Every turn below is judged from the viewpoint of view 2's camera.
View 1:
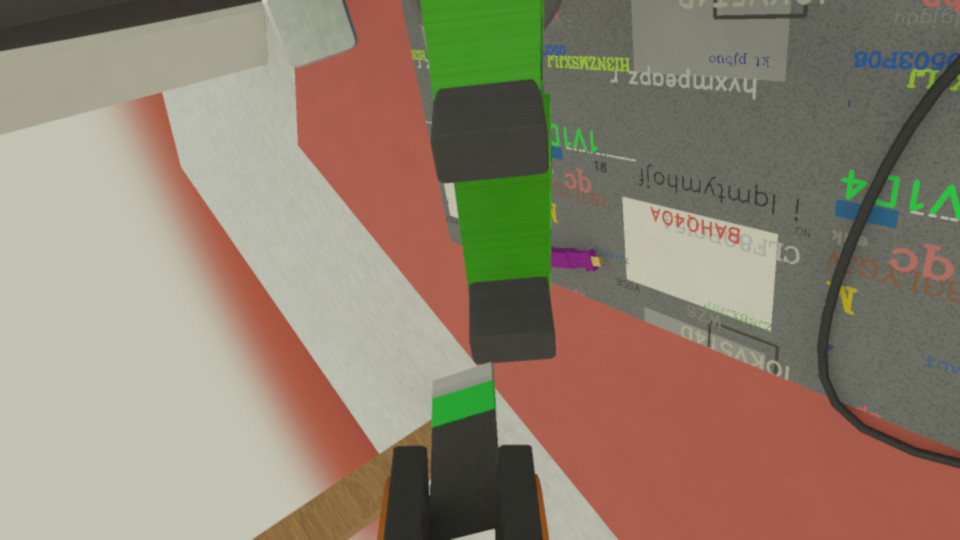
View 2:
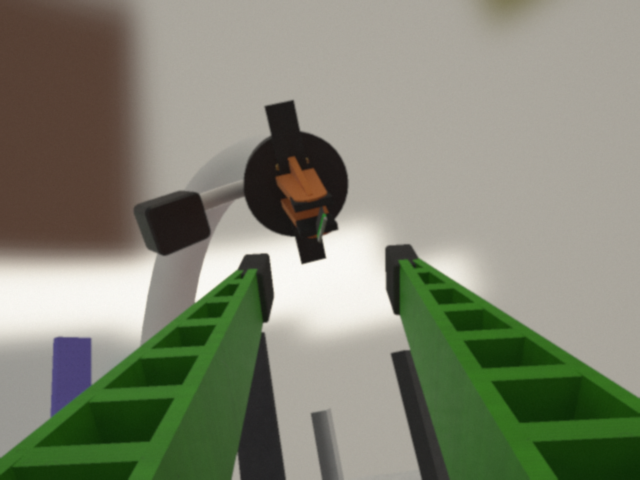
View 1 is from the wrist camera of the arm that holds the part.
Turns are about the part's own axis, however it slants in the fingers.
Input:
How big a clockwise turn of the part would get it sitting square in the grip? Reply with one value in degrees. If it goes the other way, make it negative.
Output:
-25.2
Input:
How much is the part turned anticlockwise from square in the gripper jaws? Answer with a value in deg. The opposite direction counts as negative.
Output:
-25.2
